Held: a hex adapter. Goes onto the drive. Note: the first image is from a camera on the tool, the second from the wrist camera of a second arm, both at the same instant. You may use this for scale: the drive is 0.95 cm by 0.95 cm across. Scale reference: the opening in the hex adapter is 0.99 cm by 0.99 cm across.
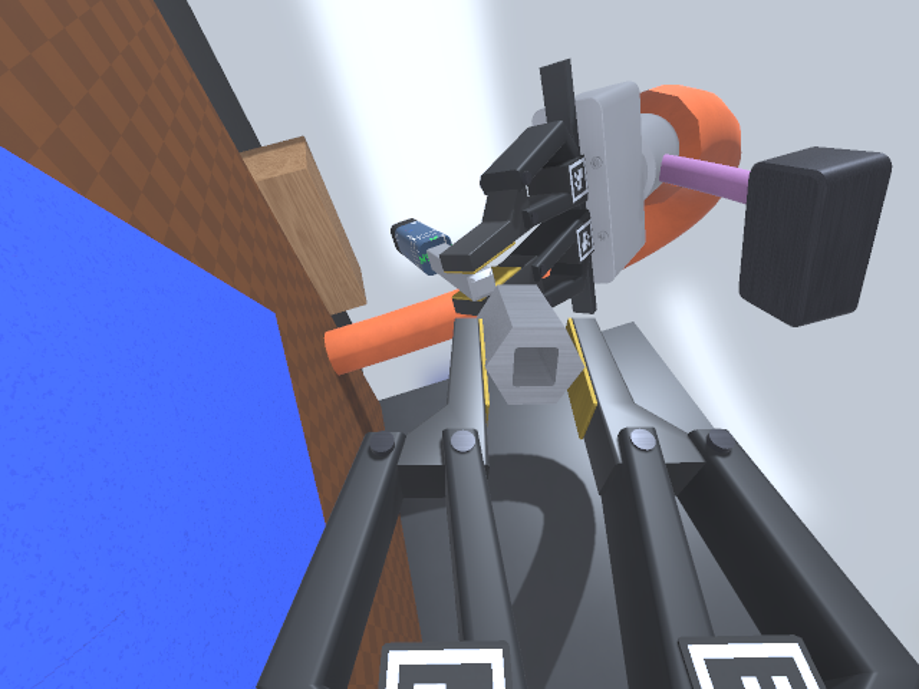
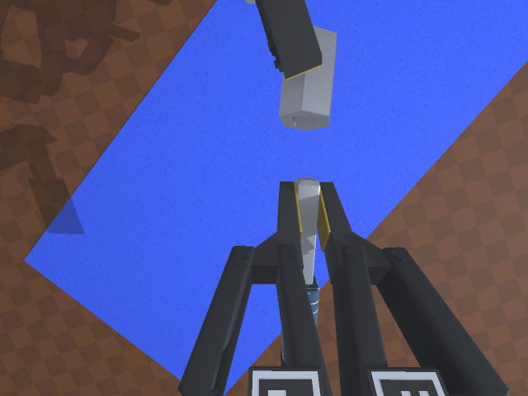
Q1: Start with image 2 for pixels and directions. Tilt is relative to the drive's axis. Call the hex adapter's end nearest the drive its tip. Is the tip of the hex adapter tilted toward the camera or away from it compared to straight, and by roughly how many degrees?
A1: Toward the camera, 20°
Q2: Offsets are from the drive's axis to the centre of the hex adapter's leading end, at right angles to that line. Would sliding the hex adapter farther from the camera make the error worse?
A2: Yes
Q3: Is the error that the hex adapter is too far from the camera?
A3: Yes
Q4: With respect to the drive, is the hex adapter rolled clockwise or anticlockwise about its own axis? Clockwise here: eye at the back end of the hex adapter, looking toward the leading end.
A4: clockwise
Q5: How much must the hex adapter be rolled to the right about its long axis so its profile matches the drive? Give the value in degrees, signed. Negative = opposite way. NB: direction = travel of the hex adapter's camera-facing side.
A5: +16
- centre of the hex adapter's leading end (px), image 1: x=514, y=316
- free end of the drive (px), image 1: x=484, y=286
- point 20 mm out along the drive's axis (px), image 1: x=511, y=303
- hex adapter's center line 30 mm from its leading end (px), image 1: x=533, y=361
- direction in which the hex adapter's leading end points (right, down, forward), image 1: [-0.02, -0.41, 0.91]
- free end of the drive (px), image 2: x=307, y=179
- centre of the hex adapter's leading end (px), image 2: x=304, y=121
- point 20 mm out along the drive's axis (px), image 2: x=310, y=131
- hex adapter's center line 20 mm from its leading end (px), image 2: x=309, y=74
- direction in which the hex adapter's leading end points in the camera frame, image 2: [-0.10, 0.99, -0.05]
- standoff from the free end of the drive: 23.7 mm
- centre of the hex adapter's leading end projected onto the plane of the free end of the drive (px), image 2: x=301, y=178
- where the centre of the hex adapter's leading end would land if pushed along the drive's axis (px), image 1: x=482, y=294
